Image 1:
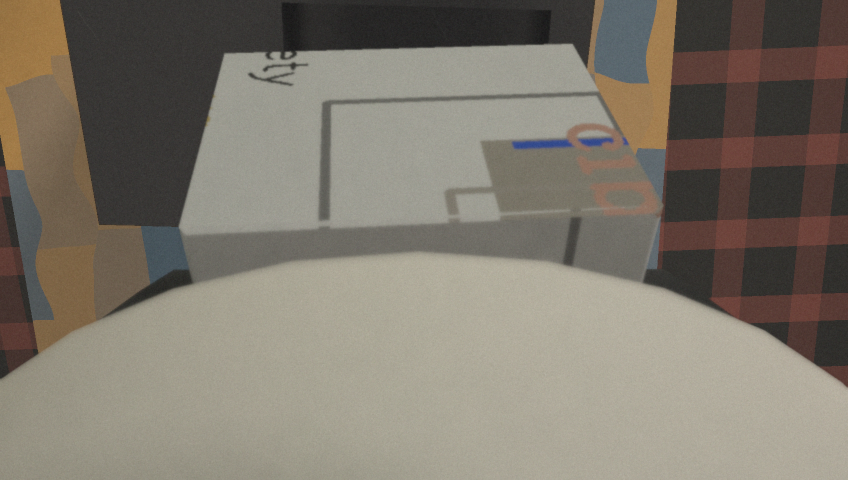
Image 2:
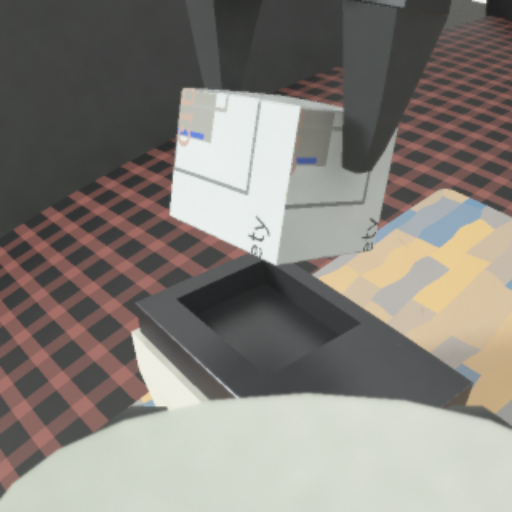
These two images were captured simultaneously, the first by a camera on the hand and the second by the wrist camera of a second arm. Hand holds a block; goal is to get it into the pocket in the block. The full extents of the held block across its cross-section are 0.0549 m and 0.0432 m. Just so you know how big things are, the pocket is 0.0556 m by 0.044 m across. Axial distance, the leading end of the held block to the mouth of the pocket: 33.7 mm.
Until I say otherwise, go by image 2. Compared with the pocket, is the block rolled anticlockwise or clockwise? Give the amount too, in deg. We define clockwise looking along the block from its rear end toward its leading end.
Anticlockwise, 1.4 degrees
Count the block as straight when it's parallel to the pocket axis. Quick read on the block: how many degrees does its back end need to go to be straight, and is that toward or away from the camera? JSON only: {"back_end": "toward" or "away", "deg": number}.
{"back_end": "toward", "deg": 13.9}
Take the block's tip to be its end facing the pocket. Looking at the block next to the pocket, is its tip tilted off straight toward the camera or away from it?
Its tip is tilted off toward the camera.
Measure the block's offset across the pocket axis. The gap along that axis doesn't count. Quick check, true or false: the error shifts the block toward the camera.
True
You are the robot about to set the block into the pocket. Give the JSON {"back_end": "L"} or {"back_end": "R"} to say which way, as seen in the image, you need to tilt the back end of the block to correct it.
{"back_end": "L"}
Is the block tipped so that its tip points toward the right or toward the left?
Its tip points toward the left.
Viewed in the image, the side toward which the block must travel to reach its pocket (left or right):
Left
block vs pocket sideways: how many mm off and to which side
0.9 mm, right
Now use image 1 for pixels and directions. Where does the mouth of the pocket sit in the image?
(414, 111)
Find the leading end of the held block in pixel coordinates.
(402, 161)
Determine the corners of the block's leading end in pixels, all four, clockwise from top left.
(229, 55), (567, 46), (538, 245), (263, 258)
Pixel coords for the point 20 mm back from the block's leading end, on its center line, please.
(410, 232)
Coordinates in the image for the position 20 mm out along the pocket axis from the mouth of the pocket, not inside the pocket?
(412, 138)
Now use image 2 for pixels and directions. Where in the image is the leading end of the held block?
(268, 232)
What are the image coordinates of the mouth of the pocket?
(266, 310)
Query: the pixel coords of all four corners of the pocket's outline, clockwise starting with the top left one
(175, 299), (265, 259), (361, 323), (267, 376)
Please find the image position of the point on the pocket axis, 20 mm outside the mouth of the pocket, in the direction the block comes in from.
(266, 264)
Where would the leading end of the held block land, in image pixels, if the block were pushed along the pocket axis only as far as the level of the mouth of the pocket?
(268, 312)
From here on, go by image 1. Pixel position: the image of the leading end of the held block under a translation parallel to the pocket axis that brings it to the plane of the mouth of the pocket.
(407, 110)
